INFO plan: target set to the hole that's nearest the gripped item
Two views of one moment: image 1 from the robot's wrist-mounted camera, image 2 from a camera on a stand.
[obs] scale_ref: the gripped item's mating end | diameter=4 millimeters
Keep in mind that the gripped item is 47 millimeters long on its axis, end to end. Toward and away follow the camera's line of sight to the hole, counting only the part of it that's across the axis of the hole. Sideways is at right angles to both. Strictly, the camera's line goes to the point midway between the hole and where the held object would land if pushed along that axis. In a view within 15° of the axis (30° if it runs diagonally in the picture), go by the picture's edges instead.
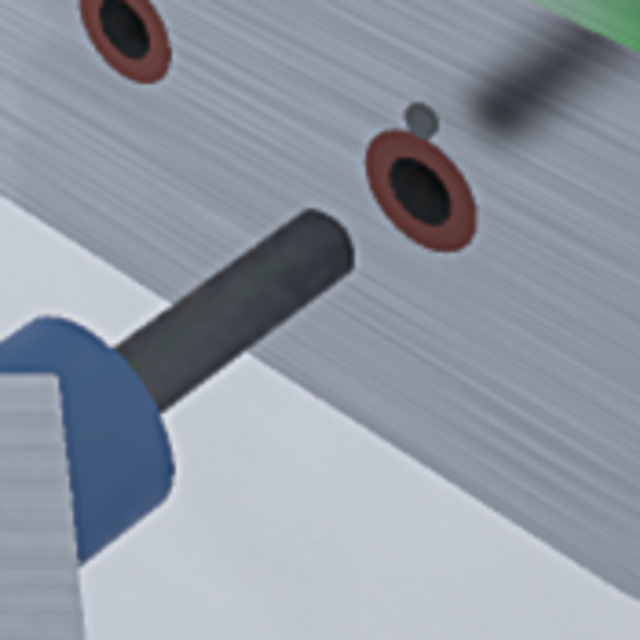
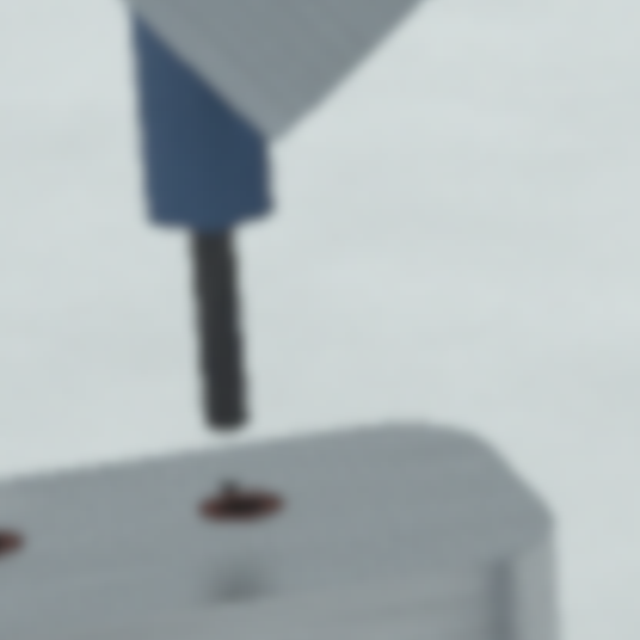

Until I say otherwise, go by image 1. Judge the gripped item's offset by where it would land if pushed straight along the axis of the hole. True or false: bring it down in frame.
True
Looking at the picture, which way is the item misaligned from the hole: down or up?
Up
